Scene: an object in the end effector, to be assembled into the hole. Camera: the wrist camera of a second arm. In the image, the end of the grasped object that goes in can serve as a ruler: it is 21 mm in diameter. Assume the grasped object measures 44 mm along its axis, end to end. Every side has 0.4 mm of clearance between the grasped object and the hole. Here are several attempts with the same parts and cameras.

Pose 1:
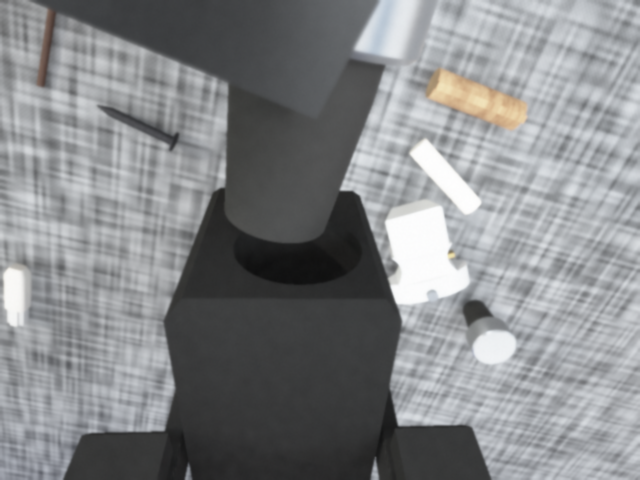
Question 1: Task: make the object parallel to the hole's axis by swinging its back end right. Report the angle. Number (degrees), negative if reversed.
-10
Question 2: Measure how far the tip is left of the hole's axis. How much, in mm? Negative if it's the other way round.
+3.8
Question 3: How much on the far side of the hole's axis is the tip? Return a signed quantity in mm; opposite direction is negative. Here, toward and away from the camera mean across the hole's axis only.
+2.8
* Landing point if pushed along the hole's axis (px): x=276, y=237
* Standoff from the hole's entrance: 4.4 mm

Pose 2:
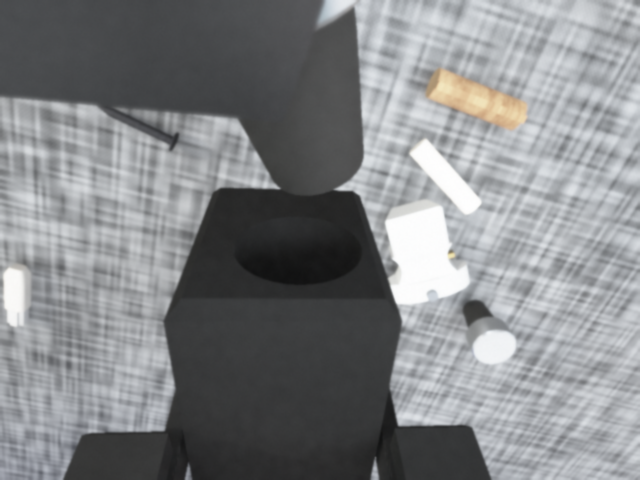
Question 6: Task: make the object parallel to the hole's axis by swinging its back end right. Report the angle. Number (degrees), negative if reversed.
+15
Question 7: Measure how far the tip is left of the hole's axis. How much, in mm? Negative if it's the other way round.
-2.5
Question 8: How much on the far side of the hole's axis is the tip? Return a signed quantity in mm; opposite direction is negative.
+10.8
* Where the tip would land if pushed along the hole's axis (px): x=313, y=217
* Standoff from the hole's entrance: 11.6 mm

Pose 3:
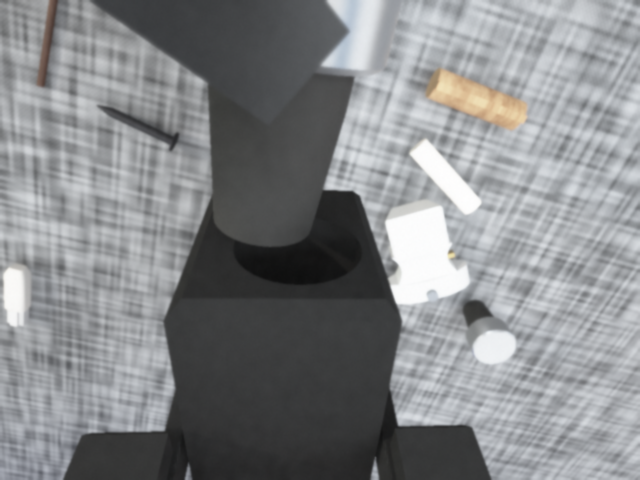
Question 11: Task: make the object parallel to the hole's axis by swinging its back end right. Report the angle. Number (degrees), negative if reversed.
-7
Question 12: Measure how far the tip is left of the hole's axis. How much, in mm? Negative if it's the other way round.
+6.1
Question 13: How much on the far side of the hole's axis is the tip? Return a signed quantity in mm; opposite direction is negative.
+5.7
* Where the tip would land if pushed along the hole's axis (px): x=263, y=229
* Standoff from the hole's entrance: 1.9 mm

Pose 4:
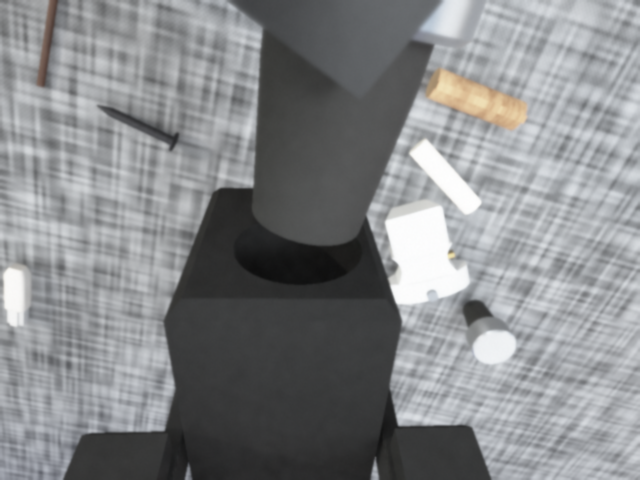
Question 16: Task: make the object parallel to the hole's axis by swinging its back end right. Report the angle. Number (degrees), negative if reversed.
-9
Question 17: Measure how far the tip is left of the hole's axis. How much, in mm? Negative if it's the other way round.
-1.2
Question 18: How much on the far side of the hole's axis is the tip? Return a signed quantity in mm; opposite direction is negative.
-2.0
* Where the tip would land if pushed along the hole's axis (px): x=305, y=253
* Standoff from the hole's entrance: 7.0 mm

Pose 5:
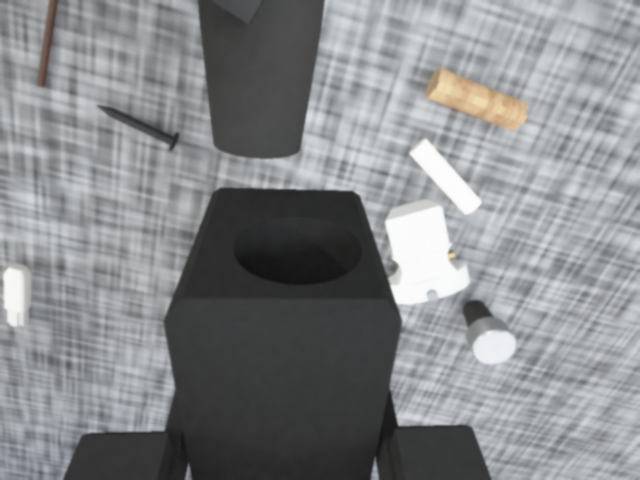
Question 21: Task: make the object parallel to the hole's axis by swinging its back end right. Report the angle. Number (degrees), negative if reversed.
-3
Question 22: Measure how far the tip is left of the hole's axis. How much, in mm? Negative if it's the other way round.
+7.4
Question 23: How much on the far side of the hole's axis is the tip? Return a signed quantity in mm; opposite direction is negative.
+21.6
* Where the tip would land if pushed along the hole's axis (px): x=258, y=193
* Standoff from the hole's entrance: 10.6 mm

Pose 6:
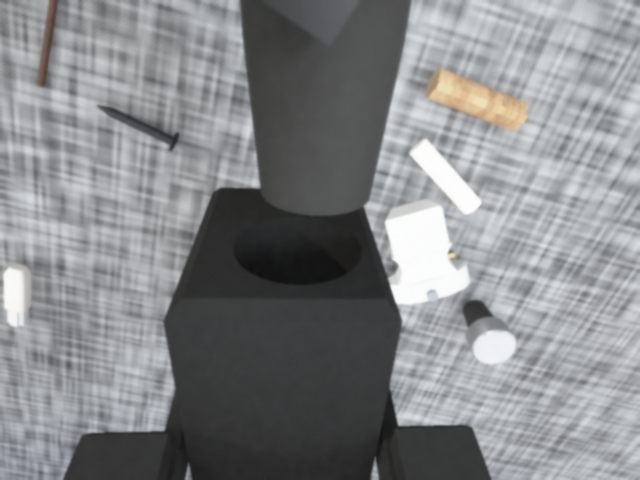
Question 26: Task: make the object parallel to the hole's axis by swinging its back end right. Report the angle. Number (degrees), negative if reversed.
0
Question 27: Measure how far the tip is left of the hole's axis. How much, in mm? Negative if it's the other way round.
-2.5
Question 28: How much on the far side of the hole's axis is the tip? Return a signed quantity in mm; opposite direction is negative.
0.0
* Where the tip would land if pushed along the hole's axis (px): x=312, y=247
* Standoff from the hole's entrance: 10.5 mm

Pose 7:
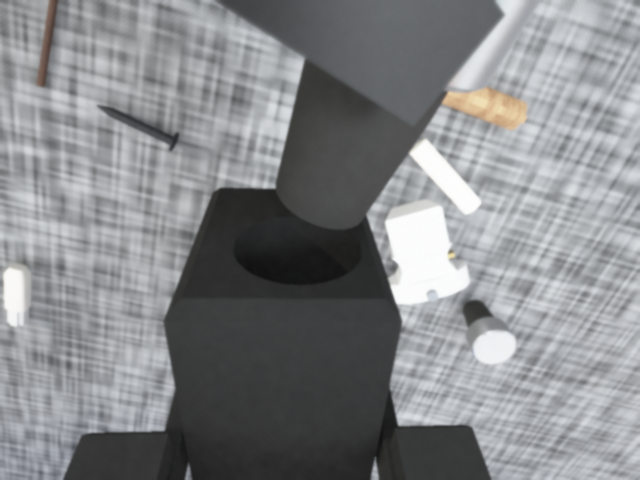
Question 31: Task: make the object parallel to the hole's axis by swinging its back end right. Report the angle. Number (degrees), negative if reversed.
-17
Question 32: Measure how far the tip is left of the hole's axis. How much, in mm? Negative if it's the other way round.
-3.6
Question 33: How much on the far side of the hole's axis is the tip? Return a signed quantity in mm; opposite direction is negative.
+8.7
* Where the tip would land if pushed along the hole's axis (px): x=319, y=223
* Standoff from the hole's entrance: 5.4 mm

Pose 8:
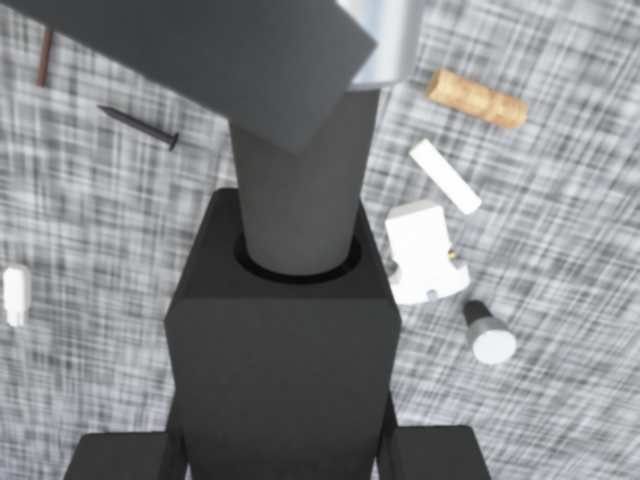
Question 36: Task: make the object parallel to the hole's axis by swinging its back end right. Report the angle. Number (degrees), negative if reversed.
0
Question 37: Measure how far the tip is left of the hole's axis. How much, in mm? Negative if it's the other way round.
0.0
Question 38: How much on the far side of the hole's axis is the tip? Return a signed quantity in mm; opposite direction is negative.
0.0
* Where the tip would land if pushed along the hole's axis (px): x=298, y=246
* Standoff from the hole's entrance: 0.1 mm
